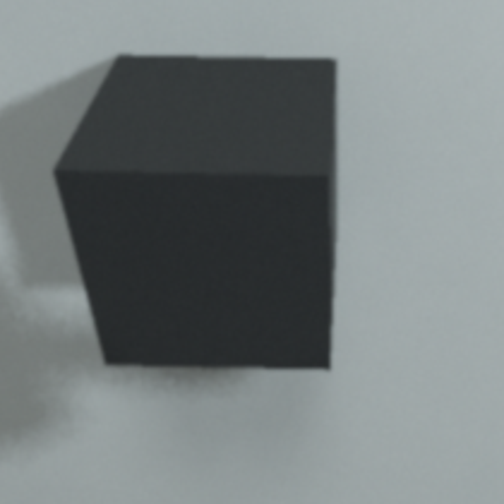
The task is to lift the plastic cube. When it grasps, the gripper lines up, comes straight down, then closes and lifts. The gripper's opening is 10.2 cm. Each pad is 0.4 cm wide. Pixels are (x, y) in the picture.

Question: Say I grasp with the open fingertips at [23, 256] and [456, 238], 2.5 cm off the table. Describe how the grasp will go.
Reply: It's held firmly, and lifts cleanly.
